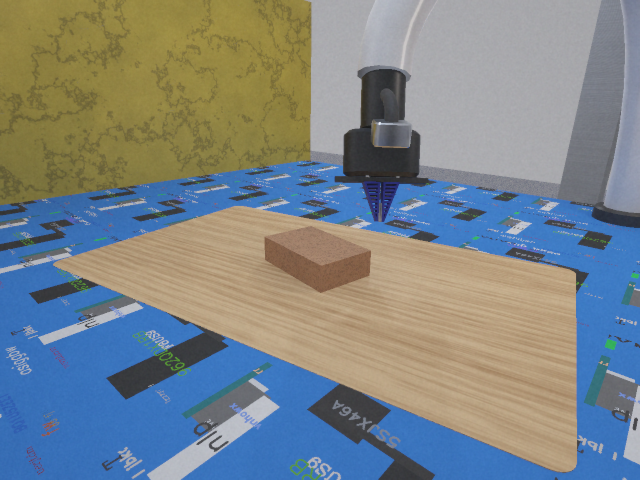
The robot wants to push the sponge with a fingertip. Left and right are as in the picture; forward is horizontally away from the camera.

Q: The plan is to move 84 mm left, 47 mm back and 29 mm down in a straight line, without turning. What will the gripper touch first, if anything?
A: The sponge
